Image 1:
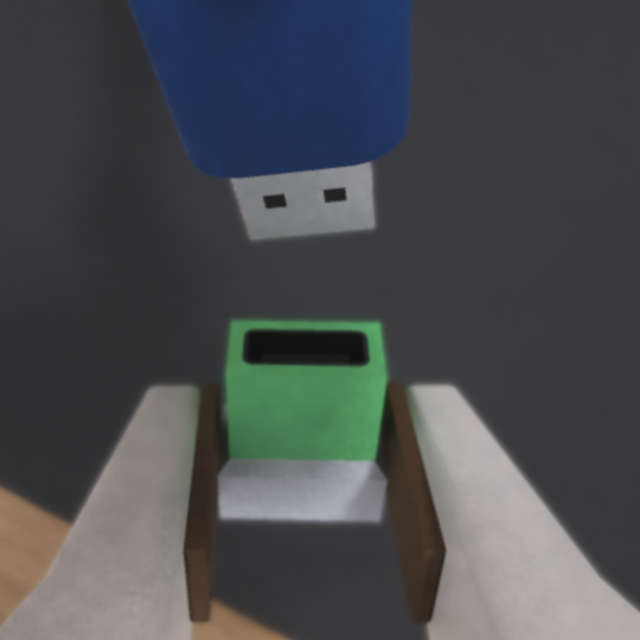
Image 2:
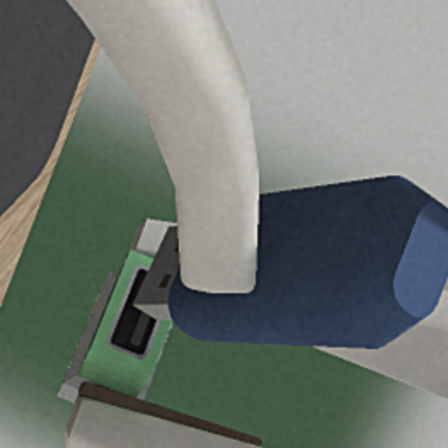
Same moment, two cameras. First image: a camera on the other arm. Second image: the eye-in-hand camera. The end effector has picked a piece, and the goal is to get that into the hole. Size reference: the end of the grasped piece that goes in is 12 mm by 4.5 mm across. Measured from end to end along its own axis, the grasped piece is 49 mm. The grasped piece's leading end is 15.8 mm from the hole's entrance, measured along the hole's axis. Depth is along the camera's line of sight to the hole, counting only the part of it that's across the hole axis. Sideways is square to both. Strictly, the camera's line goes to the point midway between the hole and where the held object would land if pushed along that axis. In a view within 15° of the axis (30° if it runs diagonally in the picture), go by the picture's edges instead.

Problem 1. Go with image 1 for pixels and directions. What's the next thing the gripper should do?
Tilt the piece's rear end 8° right and 26° farther from the camera, pivoting on its tip. Then push it straight in.
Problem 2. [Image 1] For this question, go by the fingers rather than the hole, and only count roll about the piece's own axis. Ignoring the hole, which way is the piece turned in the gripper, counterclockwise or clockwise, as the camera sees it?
It's turned clockwise in the gripper.
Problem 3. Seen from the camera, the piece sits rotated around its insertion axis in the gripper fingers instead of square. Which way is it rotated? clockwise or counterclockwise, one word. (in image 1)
clockwise
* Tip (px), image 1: [311, 216]
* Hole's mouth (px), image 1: [305, 347]
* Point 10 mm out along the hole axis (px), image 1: [309, 269]
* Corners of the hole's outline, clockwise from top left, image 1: [248, 331], [362, 333], [365, 363], [246, 361]
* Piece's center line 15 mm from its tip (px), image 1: [290, 98]
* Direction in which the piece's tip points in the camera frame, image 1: [0.17, 0.35, 0.92]
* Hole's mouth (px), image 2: [141, 311]
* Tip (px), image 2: [163, 272]
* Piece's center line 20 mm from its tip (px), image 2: [252, 268]
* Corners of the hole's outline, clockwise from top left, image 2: [139, 267], [172, 280], [143, 357], [108, 343]
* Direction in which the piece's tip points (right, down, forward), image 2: [-0.55, 0.00, 0.83]
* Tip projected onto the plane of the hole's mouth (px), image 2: [140, 311]
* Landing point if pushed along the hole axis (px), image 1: [305, 346]
